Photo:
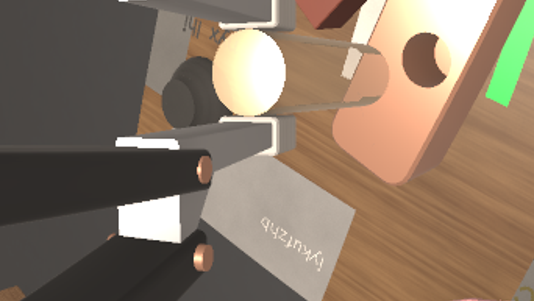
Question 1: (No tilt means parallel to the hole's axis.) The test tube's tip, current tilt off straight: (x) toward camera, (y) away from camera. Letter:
y
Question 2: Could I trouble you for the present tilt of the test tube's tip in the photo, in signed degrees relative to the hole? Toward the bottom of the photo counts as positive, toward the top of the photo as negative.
+5°
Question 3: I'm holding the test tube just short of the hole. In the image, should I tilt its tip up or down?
Up
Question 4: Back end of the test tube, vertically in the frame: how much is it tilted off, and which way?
5°, up
